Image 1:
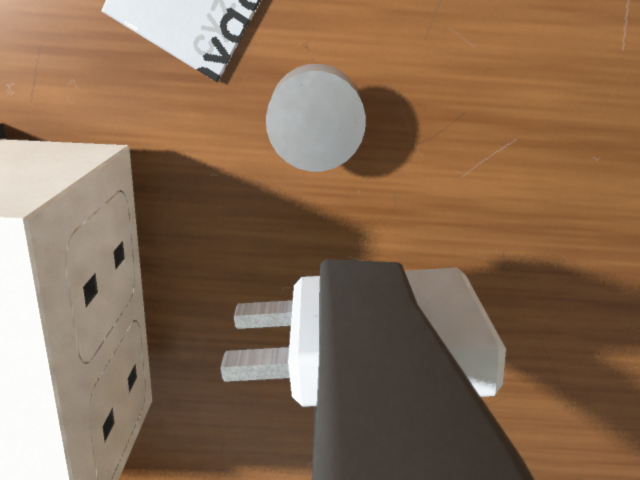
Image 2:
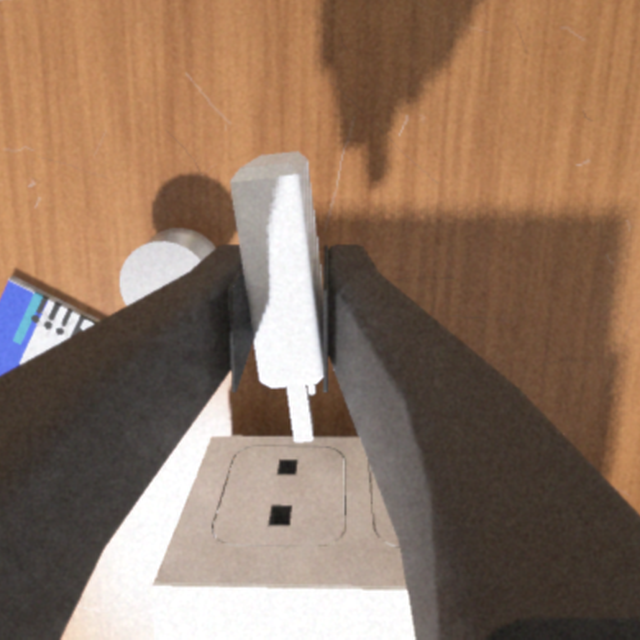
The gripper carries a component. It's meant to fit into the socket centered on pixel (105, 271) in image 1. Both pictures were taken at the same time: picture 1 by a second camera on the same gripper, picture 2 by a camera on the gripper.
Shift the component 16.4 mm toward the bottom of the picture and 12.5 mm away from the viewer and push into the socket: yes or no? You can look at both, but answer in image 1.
No. That move goes the wrong way. Tilt the component's back end 6° toward the bottom of the picture and 3° away from the viewer, pivoting on its tip. Move the component 16.4 mm toward the top of the picture and 12.5 mm away from the viewer. Then guide it straight in.
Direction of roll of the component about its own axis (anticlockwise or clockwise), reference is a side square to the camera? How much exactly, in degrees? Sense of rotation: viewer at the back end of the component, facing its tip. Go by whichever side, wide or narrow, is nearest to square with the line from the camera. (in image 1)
33° anticlockwise
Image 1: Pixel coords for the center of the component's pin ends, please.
(230, 339)
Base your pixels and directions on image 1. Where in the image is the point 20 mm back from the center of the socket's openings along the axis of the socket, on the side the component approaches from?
(178, 274)
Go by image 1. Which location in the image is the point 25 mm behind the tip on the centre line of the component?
(329, 333)
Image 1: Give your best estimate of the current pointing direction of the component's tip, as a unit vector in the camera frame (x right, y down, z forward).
[-1.00, 0.06, 0.02]
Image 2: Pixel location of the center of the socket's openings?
(284, 489)
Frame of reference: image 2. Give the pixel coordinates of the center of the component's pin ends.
(306, 411)
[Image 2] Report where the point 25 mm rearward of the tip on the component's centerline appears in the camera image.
(293, 317)
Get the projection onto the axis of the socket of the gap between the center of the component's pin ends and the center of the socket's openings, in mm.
36.8
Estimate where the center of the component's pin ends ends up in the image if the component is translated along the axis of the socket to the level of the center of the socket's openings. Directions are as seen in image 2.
(307, 536)
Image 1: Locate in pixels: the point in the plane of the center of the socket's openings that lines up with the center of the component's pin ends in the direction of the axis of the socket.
(82, 333)
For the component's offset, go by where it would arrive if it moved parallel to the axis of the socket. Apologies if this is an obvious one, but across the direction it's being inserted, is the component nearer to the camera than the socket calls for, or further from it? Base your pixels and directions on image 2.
nearer
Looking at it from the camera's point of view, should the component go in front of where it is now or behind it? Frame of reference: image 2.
behind
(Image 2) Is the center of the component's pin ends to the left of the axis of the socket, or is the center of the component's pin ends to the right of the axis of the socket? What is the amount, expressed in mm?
6.4 mm right
